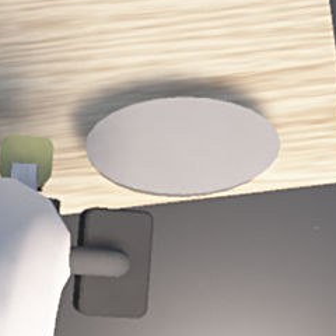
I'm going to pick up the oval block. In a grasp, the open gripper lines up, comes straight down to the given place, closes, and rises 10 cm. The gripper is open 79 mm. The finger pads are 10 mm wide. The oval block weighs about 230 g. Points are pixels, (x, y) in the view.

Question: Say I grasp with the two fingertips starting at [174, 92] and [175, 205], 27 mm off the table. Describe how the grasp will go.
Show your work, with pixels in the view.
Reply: Way in: clear.
The fingers overlap it by 10 mm from their tips.
Width at the pads: 65 mm
Once gripped, the pads press on it head-on.
Weight: about 230 g
Center of mass: [182, 148], 5 mm horizontally from the middle of where it's gripped
The pads can hold that.
Answer: It's held firmly, and lifts cleanly.
